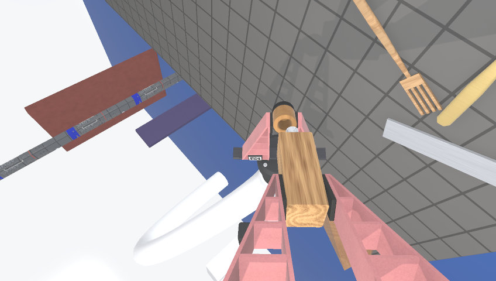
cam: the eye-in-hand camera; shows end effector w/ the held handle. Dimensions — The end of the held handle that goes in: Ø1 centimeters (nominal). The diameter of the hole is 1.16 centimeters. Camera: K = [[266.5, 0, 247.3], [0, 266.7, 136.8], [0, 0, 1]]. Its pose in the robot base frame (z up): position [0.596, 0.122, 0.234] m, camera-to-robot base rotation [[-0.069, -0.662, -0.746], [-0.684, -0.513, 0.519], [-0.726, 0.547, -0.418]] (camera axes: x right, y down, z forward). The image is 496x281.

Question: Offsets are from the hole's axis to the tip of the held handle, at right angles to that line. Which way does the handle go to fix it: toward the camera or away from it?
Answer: Away from the camera, 2.7 mm.
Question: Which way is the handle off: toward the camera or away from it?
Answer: Toward the camera, 2.7 mm.
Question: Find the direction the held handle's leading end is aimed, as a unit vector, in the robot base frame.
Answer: [-0.12, 0.71, -0.69]
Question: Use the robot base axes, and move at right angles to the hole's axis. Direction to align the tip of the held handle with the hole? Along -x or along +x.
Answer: -x
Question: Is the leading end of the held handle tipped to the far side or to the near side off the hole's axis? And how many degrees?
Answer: 5 degrees to the near side
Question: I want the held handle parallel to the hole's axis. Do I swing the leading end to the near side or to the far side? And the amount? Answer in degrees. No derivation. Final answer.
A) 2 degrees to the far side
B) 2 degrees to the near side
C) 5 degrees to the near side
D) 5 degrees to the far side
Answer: D
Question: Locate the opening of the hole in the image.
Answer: [285, 125]
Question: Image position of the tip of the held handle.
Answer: [291, 130]
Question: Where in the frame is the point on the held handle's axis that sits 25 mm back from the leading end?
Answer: [295, 153]
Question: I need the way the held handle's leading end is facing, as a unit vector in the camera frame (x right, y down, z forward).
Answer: [0.02, -0.66, 0.75]
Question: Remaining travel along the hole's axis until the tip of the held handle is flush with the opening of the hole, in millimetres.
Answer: 13.4 mm
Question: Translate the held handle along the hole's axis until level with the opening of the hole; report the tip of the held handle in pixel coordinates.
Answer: [290, 121]
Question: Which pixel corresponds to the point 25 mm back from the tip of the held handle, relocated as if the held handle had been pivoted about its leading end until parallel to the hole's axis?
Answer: [295, 151]
